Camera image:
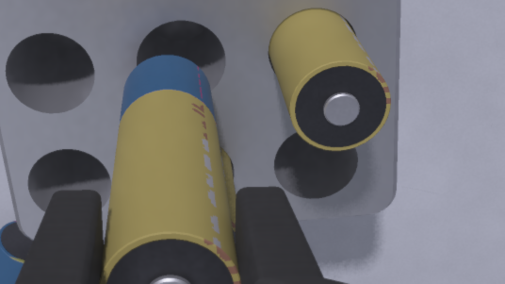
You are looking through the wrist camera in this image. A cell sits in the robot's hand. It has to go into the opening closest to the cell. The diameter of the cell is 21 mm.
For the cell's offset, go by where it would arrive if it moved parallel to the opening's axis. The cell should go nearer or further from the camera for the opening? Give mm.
Nearer, 5.0 mm.
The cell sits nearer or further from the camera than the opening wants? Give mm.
Further, 5.0 mm.
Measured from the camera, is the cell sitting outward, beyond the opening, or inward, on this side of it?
Outward
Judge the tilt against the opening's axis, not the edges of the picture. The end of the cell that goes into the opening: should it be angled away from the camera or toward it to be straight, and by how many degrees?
Toward the camera, 3°
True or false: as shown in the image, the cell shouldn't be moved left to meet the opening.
True
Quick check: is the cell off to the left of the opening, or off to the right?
It's off to the left.
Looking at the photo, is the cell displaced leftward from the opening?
Yes
